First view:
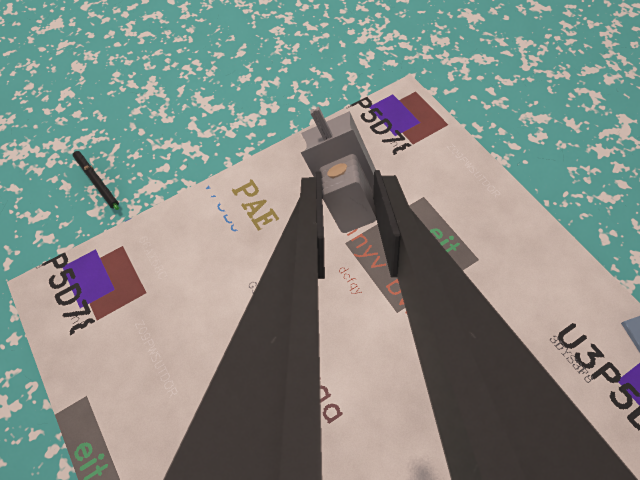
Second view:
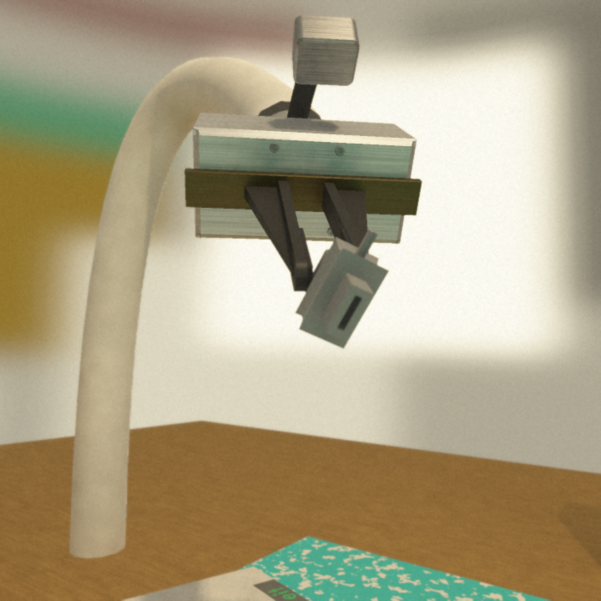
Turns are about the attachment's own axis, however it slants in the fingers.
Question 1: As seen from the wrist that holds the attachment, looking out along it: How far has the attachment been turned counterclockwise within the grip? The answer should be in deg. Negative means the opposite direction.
24
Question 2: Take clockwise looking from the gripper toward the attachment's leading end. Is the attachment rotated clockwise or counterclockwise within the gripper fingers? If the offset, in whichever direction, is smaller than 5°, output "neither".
Counterclockwise
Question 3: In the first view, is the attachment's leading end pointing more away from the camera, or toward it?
Away
